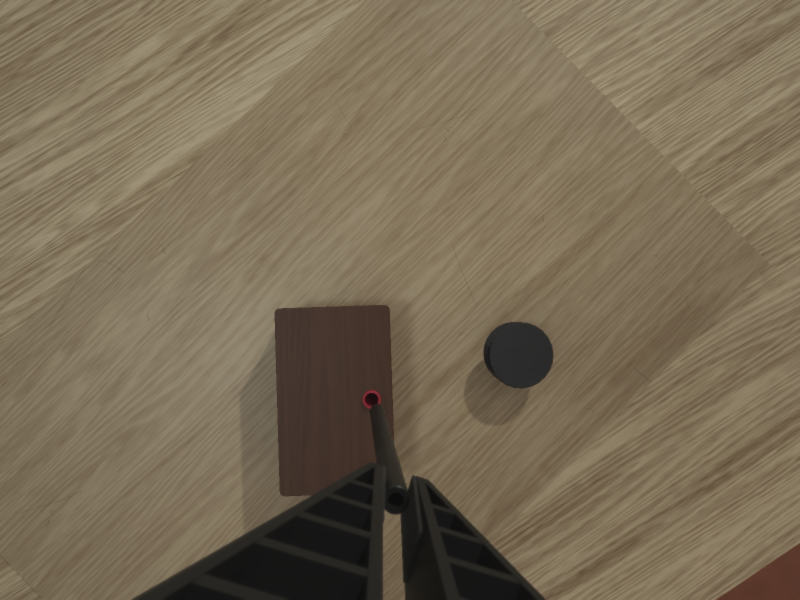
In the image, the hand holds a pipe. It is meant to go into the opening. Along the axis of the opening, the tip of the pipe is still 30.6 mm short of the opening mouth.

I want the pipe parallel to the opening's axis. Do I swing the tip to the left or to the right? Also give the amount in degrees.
right, 4°

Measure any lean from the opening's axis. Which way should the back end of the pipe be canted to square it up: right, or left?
It should be canted left.

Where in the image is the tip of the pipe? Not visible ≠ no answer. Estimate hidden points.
(377, 411)

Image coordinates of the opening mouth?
(371, 399)

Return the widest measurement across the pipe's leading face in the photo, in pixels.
15 px

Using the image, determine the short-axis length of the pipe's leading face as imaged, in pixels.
14 px

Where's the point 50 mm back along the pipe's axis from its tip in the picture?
(381, 432)

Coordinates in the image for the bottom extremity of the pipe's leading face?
(377, 418)

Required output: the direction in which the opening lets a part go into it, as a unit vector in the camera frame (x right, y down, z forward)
[-0.02, 0.02, 1.00]

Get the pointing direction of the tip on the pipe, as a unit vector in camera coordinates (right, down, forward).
[-0.09, 0.03, 1.00]

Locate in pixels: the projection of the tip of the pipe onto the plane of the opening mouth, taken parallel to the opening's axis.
(378, 401)

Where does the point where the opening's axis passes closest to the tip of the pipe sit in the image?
(369, 409)
